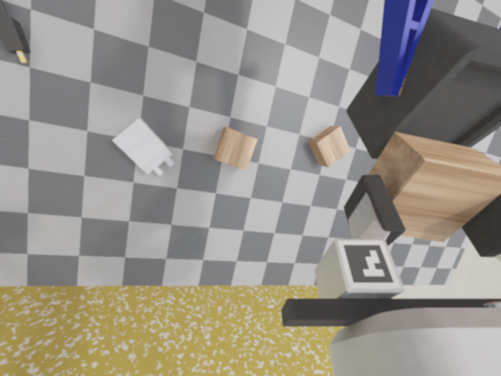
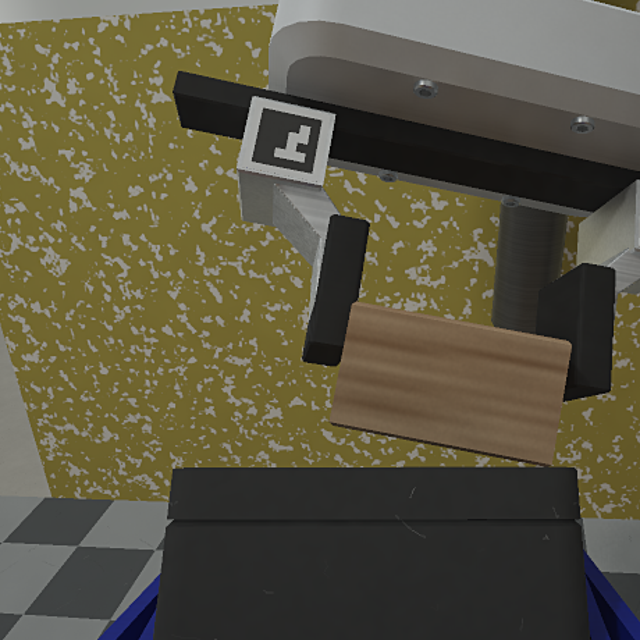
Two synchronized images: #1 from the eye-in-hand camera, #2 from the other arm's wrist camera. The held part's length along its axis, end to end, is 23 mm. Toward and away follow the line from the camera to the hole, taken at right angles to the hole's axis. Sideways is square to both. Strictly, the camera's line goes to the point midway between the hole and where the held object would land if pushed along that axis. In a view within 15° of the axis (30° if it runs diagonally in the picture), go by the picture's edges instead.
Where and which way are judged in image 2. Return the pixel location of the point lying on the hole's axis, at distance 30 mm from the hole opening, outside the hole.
(387, 309)
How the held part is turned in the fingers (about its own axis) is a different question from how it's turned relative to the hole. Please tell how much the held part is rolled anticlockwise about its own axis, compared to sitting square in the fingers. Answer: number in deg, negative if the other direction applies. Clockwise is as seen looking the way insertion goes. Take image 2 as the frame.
-11.3
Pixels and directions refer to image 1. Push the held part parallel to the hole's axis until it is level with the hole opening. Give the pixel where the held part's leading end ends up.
(396, 159)
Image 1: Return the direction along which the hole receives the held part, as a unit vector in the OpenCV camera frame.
[-0.11, -0.83, 0.55]
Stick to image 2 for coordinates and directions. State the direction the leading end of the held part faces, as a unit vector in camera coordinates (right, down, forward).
[-0.18, 0.98, -0.08]
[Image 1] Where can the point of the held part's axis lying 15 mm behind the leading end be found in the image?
(424, 195)
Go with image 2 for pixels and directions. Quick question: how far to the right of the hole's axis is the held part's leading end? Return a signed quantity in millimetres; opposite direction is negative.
10
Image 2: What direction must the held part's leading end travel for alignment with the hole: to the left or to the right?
left
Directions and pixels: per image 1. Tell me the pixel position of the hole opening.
(456, 121)
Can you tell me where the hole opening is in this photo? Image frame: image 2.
(384, 479)
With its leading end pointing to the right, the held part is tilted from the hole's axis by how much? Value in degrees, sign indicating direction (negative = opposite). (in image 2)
-10.6
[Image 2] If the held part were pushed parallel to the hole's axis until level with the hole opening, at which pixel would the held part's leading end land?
(438, 486)
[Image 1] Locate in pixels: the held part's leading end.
(407, 176)
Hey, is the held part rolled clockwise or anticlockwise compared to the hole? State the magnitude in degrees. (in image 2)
1.0° anticlockwise
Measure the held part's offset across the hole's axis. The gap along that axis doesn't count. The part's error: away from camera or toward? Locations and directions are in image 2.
Away from the camera.
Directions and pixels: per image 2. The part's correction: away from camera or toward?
Toward the camera.
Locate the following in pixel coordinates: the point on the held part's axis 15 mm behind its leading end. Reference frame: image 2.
(450, 359)
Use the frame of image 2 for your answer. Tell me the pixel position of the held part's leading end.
(438, 429)
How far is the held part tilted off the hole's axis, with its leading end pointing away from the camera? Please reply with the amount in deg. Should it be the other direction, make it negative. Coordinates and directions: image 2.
15.8
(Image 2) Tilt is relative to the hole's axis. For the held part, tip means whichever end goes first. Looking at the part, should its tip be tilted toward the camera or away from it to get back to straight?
toward
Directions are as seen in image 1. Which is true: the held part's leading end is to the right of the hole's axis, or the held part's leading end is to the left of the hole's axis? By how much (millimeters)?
28 mm left
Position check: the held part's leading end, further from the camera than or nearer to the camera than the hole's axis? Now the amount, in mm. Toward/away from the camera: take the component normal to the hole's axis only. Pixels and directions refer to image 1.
4 mm further
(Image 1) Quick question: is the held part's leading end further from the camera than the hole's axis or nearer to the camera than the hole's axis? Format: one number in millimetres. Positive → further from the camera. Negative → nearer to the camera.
4
